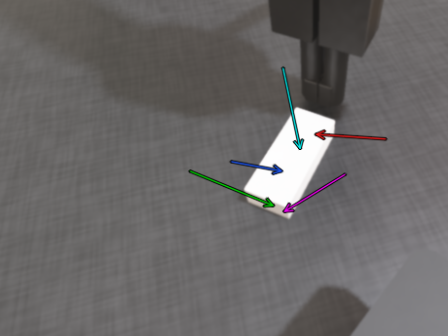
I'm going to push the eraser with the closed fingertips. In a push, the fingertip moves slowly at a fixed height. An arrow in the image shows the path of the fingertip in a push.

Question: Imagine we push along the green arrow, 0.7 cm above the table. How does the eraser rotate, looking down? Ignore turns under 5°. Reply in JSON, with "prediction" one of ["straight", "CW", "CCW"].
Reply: {"prediction": "CCW"}
